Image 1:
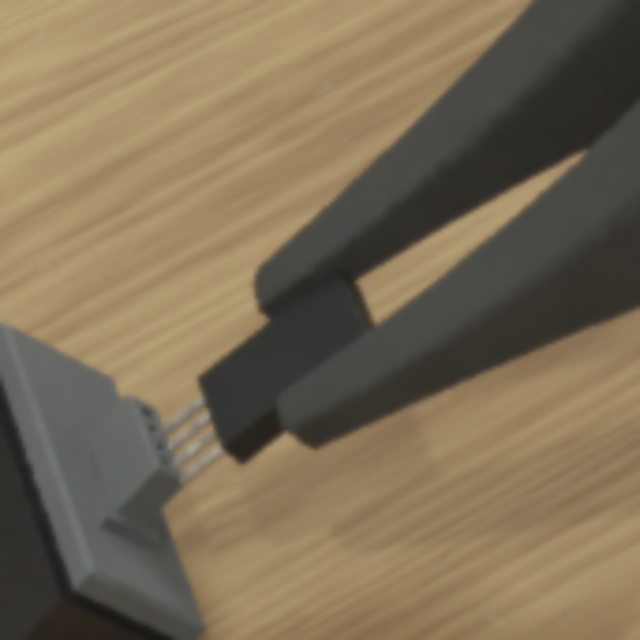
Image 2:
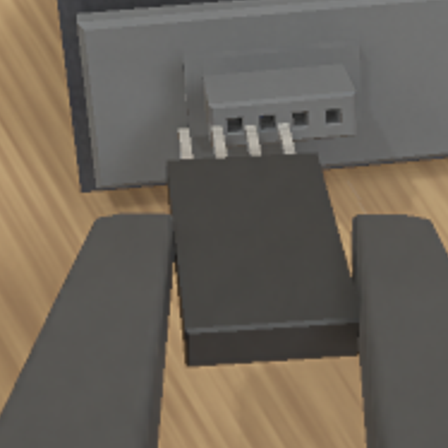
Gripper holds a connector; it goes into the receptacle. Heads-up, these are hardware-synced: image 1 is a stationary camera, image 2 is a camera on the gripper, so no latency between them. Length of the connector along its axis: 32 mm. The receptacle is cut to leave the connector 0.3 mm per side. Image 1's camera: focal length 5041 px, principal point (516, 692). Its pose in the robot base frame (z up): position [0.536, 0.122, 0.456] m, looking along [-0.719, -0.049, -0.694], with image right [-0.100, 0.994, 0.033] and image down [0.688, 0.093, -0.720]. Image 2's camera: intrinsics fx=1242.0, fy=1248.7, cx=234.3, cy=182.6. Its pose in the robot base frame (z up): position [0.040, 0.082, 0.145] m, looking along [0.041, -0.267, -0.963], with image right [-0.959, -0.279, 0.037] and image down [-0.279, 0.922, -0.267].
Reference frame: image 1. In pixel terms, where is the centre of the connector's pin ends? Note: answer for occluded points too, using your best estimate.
(173, 457)

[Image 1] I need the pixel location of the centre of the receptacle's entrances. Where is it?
(157, 437)

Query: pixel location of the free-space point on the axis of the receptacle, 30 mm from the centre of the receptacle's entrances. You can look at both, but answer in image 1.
(305, 280)

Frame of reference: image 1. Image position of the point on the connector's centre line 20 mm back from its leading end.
(291, 365)

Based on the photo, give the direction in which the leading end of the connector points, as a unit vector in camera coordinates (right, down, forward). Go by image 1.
[-0.78, 0.58, 0.24]

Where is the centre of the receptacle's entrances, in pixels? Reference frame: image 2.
(284, 121)

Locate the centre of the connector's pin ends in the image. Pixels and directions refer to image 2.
(233, 130)

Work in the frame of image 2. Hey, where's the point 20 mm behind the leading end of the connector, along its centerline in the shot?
(256, 252)

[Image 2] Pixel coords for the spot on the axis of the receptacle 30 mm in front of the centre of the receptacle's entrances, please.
(331, 261)

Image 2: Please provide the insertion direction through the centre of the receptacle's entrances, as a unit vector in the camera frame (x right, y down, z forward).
[-0.10, -0.44, 0.89]

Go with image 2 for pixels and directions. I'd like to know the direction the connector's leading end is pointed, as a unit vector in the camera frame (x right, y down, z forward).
[-0.11, -0.60, 0.80]

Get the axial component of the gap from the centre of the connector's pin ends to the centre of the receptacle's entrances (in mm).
1

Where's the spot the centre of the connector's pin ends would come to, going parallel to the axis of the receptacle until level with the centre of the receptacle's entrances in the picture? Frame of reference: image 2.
(232, 124)

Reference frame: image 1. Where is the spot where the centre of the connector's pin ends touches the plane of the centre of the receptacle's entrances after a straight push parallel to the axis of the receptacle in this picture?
(166, 464)

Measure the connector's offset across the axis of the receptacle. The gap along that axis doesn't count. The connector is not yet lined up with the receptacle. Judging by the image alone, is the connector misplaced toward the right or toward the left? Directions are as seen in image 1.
Toward the right

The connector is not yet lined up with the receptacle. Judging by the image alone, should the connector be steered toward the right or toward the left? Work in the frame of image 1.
Toward the left

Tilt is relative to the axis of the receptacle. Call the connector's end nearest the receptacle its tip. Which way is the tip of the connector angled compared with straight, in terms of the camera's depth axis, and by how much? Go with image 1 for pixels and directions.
Toward the camera, 7°

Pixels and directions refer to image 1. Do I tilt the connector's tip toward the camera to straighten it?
No.

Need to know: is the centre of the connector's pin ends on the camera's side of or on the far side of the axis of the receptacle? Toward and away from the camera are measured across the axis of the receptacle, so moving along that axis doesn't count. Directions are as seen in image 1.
camera's side

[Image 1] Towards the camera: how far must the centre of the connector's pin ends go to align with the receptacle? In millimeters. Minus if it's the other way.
-5

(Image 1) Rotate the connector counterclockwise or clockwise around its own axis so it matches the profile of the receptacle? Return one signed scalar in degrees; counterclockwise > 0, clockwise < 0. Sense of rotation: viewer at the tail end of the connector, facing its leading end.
3

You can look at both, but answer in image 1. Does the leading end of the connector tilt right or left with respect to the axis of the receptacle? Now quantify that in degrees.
8° left
